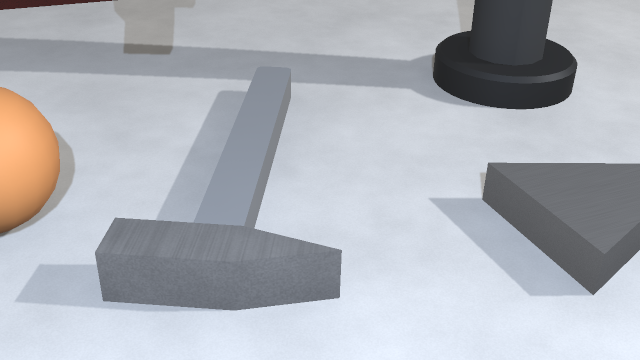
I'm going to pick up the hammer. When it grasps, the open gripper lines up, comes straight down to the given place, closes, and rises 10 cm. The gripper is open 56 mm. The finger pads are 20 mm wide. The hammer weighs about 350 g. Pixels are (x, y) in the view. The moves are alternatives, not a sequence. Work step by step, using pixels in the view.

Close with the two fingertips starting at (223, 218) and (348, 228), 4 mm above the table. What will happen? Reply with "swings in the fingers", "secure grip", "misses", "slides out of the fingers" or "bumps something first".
Way in: a finger hits the hammer at (226, 181).
Answer: bumps something first

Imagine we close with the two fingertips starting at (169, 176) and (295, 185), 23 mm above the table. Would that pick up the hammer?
Way in: clear.
Between the pads: nothing. They close 6 mm short of it.
Answer: No

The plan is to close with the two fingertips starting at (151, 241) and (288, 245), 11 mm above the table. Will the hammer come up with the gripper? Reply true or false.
Way in: a finger hits the hammer at (122, 228).
Answer: false
